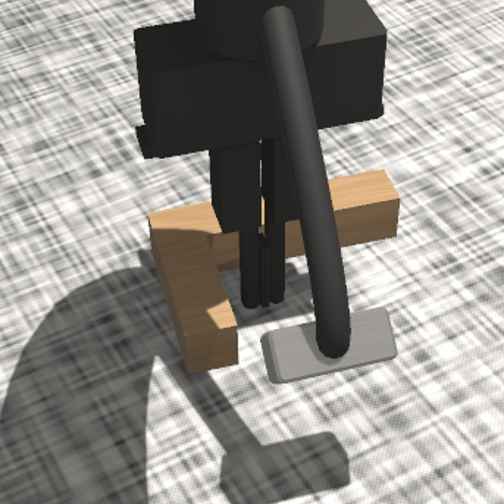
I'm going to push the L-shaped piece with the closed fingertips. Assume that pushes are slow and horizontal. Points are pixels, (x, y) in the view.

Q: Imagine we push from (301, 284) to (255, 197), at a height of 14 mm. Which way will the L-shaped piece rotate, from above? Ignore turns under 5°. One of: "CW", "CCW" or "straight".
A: CCW
